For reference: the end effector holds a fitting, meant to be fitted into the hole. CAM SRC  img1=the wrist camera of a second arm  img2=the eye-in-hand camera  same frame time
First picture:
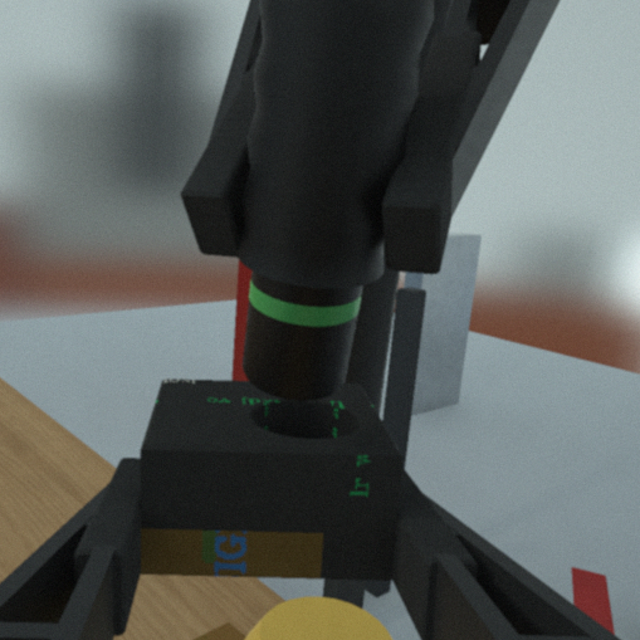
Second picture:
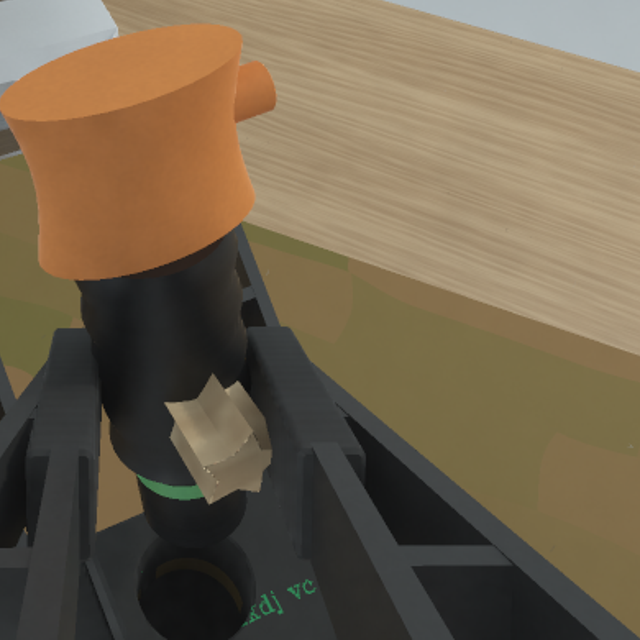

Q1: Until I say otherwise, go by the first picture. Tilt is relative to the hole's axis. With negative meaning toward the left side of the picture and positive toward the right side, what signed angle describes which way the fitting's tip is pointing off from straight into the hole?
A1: -5°
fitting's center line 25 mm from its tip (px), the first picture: (315, 218)
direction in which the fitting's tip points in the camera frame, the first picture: [-0.08, 0.89, 0.45]
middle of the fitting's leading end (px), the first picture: (293, 373)
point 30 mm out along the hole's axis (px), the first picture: (315, 238)

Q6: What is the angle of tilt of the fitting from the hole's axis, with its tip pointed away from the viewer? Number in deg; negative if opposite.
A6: 13

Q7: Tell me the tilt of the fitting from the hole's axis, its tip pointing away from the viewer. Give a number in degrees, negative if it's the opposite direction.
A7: 13
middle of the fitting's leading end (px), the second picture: (194, 502)
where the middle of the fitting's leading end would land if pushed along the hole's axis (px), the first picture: (290, 433)
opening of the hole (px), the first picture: (305, 417)
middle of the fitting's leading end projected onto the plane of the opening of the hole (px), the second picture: (191, 529)
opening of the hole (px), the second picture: (194, 583)
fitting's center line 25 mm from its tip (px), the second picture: (176, 392)

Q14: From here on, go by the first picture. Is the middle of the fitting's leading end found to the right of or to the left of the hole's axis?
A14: left
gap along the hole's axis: 9.9 mm

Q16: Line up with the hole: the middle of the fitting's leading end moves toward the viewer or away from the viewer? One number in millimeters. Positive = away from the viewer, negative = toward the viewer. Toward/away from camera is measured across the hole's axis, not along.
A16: 8.0

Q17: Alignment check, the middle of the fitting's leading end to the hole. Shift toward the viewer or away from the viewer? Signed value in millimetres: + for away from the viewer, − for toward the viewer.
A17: 8.0
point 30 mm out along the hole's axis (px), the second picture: (207, 499)

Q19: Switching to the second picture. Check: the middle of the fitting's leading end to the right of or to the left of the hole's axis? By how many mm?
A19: 1.7 mm left

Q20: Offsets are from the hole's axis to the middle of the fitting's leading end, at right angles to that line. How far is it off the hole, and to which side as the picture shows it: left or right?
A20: 1.7 mm to the left
